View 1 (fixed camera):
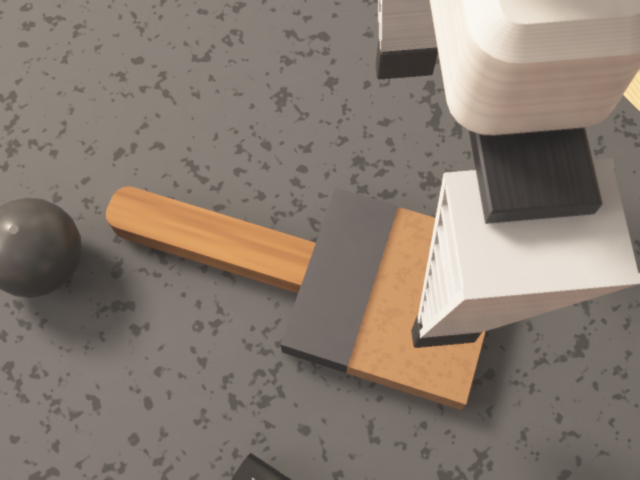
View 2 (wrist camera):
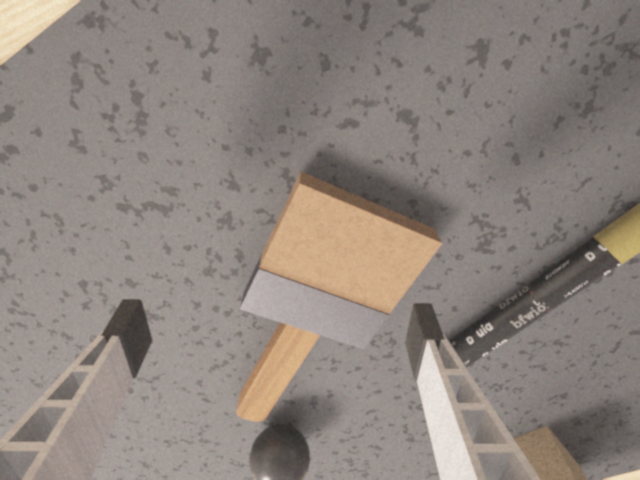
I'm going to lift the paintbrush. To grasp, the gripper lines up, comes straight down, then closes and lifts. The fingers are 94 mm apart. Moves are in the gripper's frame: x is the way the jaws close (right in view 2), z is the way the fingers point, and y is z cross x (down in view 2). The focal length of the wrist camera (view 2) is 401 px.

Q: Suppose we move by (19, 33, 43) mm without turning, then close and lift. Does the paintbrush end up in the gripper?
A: Yes.

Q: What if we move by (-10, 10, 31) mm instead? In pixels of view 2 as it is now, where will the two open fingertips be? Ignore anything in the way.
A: (155, 287) and (369, 290)
